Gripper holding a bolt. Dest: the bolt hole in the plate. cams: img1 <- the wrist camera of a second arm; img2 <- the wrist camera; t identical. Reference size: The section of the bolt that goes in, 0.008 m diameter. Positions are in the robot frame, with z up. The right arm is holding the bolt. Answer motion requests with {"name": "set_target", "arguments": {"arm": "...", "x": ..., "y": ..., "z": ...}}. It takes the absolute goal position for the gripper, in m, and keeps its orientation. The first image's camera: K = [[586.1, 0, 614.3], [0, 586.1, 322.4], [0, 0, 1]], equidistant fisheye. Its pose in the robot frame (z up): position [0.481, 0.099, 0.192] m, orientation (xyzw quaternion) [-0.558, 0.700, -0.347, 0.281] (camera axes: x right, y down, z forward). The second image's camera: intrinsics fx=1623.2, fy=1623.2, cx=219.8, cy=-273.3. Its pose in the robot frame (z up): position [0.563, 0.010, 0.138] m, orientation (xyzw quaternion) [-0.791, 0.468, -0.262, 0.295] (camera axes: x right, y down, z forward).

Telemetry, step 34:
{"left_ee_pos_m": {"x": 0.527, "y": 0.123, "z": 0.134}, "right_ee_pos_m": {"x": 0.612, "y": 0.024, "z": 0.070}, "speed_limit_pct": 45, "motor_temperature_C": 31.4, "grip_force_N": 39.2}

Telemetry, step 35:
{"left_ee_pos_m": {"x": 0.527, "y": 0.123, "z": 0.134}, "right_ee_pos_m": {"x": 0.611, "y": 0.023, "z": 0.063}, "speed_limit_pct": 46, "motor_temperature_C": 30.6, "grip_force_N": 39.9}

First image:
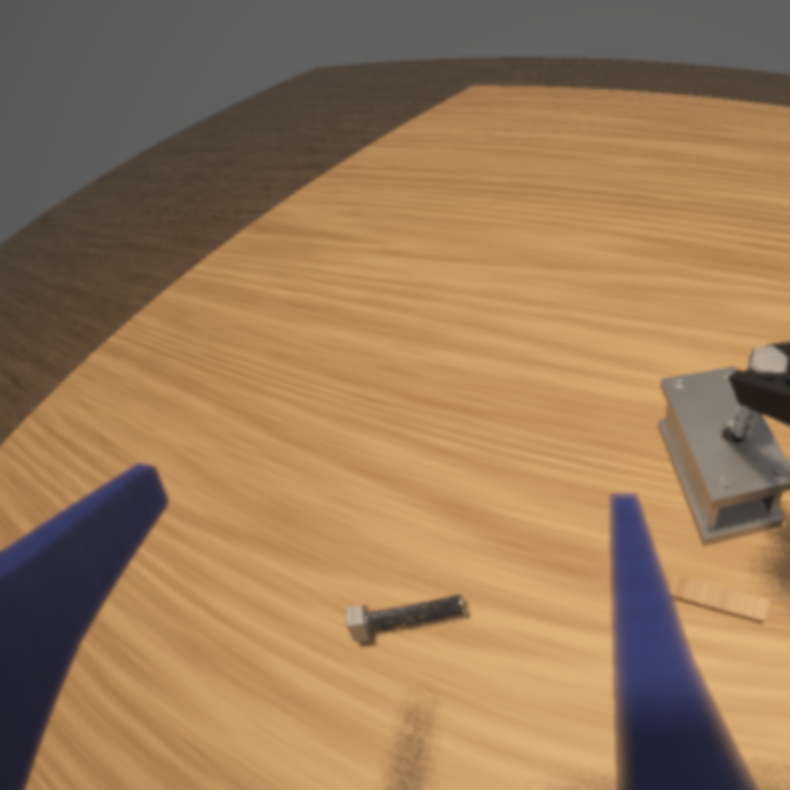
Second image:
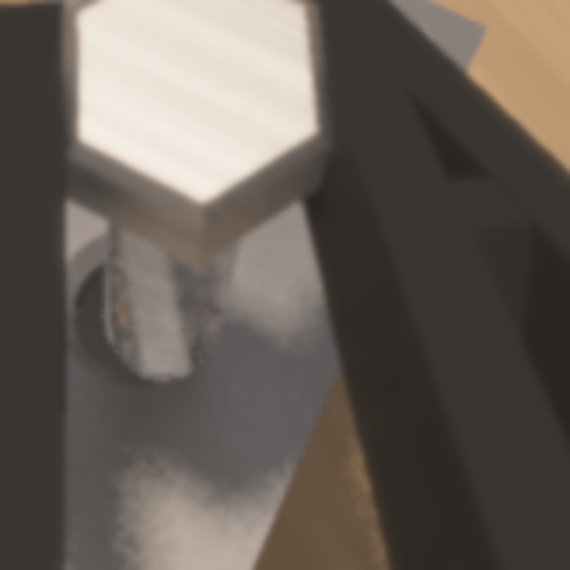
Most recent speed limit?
46%
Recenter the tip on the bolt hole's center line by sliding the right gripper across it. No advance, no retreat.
{"name": "set_target", "arguments": {"arm": "right", "x": 0.612, "y": 0.025, "z": 0.063}}
